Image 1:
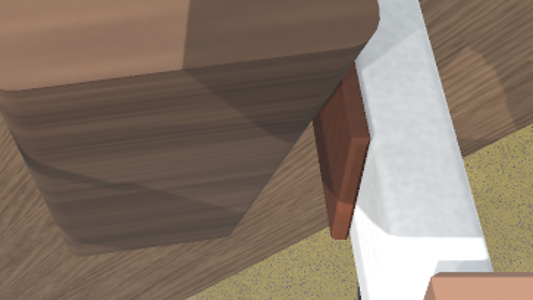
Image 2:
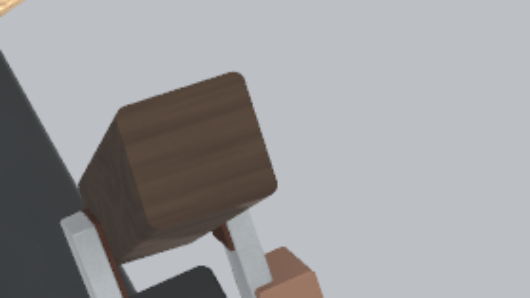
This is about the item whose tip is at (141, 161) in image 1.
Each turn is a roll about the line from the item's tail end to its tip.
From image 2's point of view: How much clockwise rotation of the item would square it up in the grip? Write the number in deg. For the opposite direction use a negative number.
-7
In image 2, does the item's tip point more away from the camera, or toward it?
toward
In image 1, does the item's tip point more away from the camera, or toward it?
away
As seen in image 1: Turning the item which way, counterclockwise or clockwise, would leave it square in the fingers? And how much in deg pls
clockwise, 7°
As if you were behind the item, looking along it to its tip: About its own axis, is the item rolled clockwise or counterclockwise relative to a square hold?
counterclockwise
